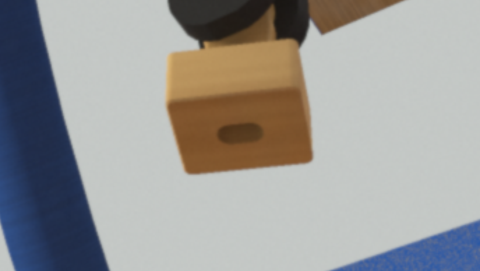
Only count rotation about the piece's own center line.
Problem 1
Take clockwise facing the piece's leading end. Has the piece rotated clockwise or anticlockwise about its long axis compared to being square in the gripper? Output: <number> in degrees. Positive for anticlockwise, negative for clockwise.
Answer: -19
